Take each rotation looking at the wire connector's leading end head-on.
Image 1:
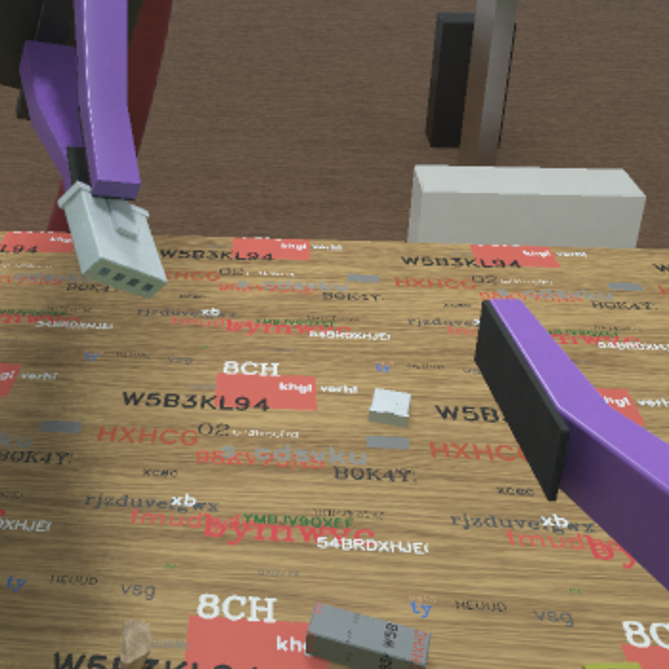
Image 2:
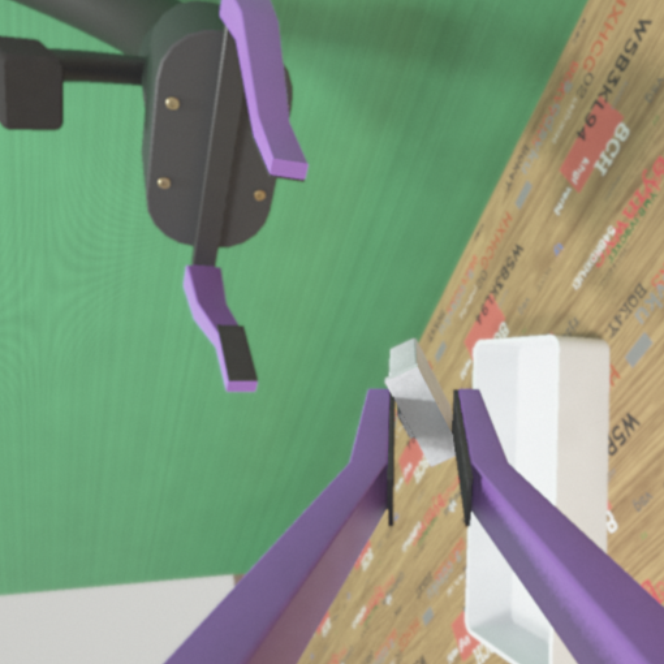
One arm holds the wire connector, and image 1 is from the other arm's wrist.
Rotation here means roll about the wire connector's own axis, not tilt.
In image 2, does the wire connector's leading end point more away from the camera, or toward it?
away
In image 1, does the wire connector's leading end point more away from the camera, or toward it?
toward
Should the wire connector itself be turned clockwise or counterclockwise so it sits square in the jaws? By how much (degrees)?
counterclockwise, 26°
